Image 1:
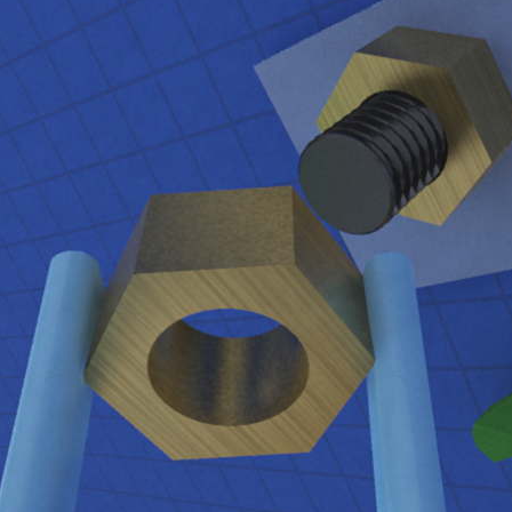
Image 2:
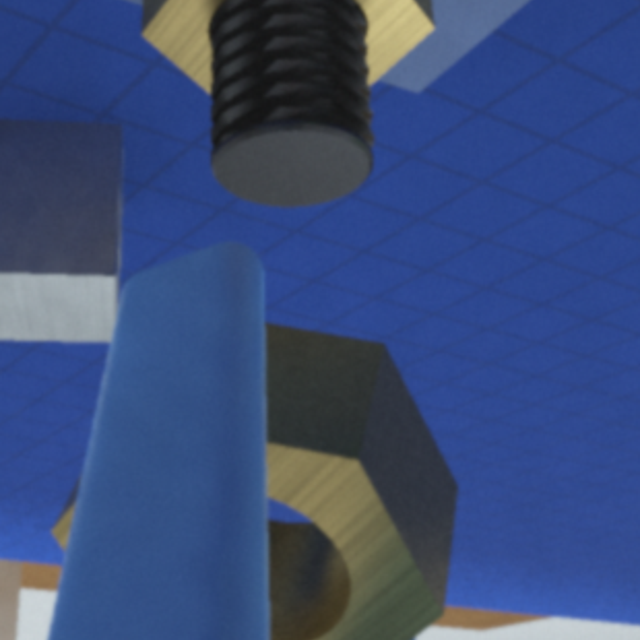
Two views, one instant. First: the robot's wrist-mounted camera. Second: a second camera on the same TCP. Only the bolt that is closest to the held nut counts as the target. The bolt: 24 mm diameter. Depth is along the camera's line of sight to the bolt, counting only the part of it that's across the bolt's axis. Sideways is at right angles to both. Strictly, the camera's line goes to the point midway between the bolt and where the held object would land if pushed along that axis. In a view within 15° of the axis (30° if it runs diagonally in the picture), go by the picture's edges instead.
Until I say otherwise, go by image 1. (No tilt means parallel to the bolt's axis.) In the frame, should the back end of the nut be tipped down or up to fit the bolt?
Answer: up

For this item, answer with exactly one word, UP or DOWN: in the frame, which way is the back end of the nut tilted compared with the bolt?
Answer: DOWN

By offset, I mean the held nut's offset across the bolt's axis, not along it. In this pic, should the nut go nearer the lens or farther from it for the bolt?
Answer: Farther

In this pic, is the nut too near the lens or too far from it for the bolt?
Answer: Too near

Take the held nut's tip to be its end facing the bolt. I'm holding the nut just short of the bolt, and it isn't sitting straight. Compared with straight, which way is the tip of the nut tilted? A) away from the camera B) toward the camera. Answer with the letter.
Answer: A
